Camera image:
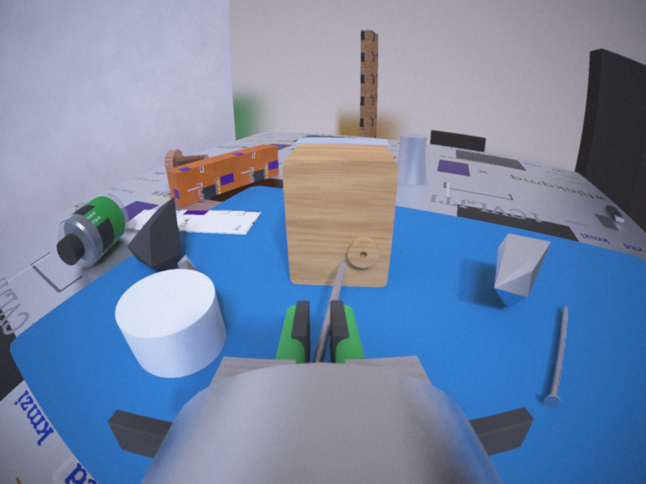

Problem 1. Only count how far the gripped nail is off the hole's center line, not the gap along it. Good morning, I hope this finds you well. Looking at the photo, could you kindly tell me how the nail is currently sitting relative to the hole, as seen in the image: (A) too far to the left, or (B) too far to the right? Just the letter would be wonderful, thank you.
A
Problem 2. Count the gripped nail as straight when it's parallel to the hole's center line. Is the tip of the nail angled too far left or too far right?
Too far right
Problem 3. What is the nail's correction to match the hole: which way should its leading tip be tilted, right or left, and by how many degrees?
Left, 6 degrees
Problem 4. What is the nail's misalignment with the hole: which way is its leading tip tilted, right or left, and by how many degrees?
Right, 6 degrees
